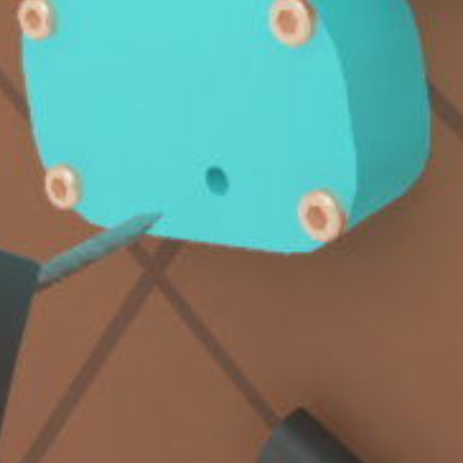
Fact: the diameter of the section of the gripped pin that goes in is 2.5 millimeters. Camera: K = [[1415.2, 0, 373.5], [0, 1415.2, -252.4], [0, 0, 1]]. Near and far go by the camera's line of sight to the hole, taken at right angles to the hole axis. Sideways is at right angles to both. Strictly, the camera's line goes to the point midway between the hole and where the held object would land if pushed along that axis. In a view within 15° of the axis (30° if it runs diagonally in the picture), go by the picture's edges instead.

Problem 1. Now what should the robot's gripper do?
It's lined up and straight, so guide it straight in.
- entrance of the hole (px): [216, 180]
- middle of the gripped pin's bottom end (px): [162, 213]
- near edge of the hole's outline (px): [226, 175]
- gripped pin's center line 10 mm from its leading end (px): [99, 247]
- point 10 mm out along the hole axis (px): [159, 211]
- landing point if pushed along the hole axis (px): [217, 183]
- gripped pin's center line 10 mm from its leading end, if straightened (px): [99, 246]
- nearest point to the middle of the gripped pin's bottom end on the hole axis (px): [161, 210]
